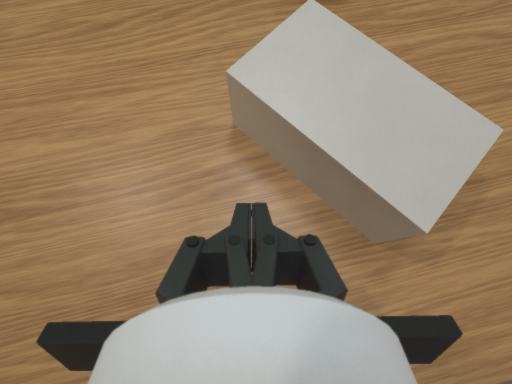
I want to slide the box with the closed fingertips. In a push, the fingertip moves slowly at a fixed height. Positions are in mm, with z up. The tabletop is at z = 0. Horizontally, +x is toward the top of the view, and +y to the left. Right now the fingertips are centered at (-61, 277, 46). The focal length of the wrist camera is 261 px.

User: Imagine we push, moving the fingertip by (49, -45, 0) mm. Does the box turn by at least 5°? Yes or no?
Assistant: No

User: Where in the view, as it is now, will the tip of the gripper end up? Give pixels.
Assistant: (337, 127)
